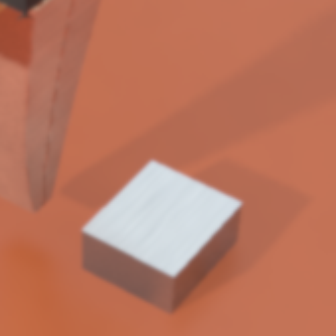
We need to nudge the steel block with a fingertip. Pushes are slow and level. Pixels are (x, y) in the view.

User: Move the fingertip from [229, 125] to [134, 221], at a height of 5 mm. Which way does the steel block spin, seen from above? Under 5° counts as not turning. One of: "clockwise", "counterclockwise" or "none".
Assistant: counterclockwise
